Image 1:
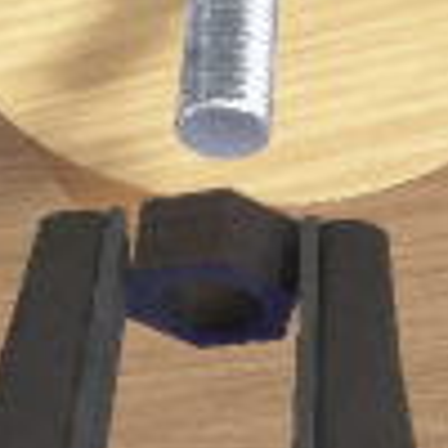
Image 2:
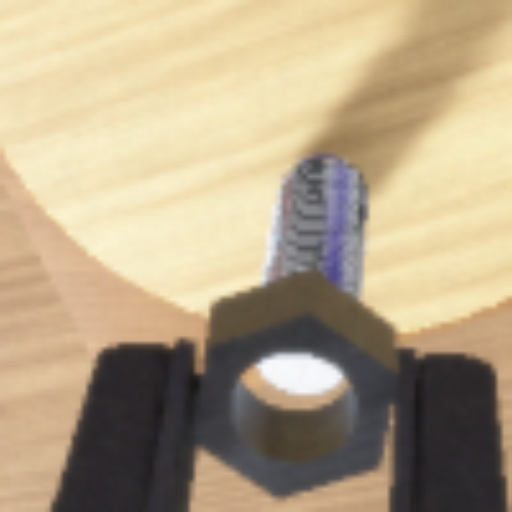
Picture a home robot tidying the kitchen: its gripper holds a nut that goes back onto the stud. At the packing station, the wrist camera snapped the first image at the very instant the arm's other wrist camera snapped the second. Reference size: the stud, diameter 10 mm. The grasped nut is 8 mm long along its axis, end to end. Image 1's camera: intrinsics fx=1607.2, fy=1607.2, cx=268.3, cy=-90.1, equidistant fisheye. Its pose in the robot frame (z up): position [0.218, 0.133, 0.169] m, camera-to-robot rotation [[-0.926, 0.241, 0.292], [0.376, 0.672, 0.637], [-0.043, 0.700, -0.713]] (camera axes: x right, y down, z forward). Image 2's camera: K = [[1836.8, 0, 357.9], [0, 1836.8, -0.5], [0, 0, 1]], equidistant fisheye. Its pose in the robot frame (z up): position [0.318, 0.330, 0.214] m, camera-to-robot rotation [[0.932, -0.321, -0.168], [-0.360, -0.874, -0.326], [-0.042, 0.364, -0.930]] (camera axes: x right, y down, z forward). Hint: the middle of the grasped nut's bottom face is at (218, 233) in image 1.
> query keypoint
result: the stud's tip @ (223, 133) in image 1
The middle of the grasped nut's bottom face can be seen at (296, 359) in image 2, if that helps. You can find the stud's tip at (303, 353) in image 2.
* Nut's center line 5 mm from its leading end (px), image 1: (213, 276)
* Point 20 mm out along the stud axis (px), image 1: (210, 302)
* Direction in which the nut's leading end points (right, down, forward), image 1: [0.08, -0.73, 0.67]
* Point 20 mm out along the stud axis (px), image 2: (287, 480)
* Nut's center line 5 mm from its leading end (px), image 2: (295, 388)
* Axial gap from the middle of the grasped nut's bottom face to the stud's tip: 8.8 mm
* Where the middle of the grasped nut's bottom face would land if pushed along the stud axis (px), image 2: (303, 307)
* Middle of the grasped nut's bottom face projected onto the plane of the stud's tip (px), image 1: (223, 162)
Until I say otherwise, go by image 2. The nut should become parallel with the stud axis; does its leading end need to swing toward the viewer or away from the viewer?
Toward
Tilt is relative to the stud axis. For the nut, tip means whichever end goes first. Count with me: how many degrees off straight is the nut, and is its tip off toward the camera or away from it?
3 degrees, away from the camera.
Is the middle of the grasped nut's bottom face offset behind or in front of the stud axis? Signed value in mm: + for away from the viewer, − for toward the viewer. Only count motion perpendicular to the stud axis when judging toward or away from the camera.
-4.9
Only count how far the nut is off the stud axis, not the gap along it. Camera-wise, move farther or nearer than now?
Farther
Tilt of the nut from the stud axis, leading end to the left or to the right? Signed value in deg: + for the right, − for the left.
-2
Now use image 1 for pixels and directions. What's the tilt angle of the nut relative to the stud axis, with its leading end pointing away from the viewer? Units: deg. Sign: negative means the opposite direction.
-3
